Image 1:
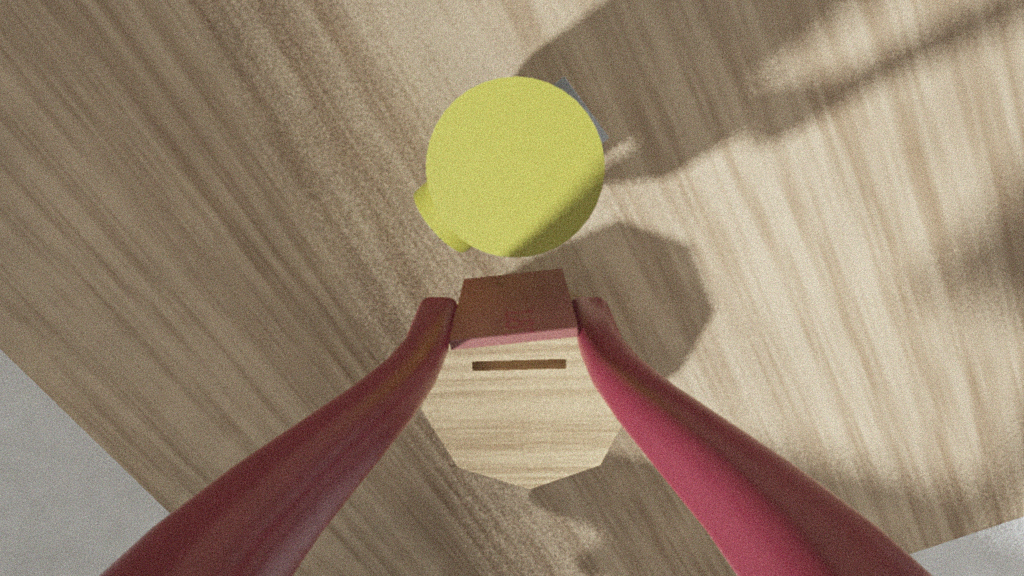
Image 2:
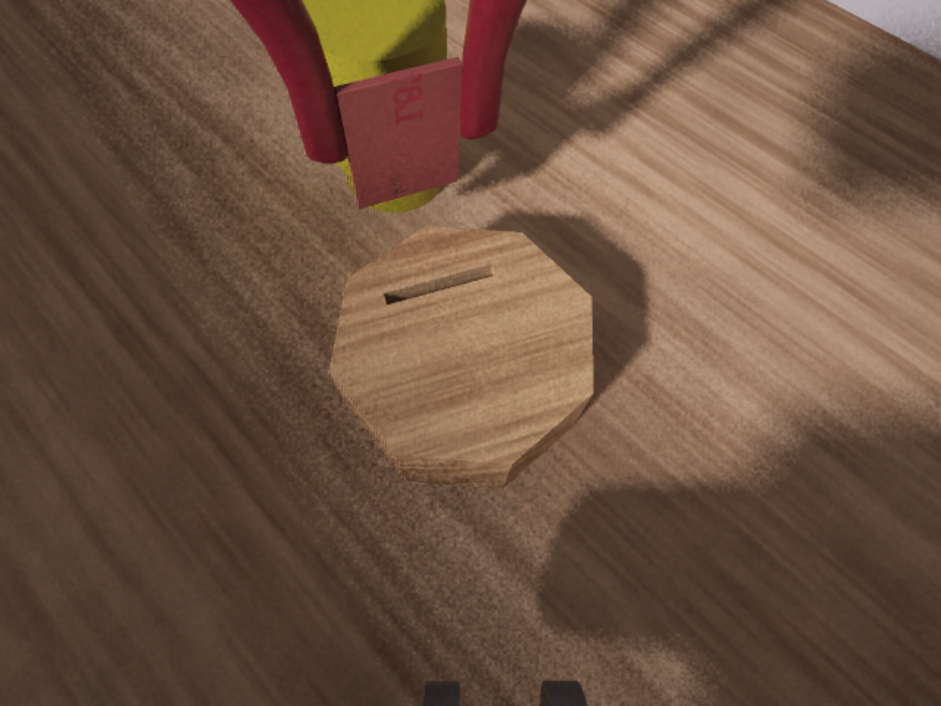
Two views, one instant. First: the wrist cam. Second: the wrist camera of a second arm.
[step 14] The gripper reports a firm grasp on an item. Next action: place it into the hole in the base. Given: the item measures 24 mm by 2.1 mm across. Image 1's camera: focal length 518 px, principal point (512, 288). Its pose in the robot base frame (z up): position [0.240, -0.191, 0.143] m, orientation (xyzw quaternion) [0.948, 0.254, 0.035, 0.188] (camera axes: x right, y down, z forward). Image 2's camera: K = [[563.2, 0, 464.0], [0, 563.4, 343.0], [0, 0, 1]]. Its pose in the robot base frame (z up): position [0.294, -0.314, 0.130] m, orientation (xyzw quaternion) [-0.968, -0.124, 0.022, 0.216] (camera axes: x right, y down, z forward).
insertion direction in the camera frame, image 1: [0.03, -0.37, 0.93]
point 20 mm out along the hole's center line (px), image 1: (517, 410)
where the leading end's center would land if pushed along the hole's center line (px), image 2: (408, 196)
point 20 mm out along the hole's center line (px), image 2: (437, 228)
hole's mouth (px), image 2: (440, 284)
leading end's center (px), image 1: (513, 277)
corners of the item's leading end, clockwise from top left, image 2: (357, 202), (454, 175), (457, 181), (359, 209)
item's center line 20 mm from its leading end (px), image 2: (402, 125)
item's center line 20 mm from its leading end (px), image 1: (513, 311)
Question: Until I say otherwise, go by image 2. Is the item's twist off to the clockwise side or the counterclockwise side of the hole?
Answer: counterclockwise
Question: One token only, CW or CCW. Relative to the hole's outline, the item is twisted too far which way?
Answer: CCW
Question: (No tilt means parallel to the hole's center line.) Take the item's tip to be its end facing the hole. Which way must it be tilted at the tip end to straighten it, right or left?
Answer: right
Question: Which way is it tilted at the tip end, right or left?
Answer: left
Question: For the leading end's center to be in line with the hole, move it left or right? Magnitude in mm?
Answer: 5.4 mm right
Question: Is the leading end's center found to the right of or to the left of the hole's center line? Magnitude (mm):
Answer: 5.4 mm left
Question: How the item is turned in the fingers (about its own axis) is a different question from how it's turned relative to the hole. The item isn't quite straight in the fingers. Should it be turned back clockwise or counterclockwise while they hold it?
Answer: It should be turned back clockwise, 7 degrees.
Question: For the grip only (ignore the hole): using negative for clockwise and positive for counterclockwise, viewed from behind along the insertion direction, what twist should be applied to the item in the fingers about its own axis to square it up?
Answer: -7°
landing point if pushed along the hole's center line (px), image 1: (513, 275)
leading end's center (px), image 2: (407, 192)
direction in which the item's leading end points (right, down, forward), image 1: [0.00, -0.38, 0.93]
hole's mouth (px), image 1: (519, 365)
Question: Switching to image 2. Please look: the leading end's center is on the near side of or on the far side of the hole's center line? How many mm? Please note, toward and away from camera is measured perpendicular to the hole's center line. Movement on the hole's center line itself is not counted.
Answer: 24.7 mm to the far side
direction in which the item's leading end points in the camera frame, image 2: [-0.04, 0.43, 0.90]
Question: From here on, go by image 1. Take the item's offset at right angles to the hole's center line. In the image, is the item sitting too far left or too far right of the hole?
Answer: Left
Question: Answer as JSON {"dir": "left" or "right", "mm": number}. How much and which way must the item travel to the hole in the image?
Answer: {"dir": "right", "mm": 2.5}
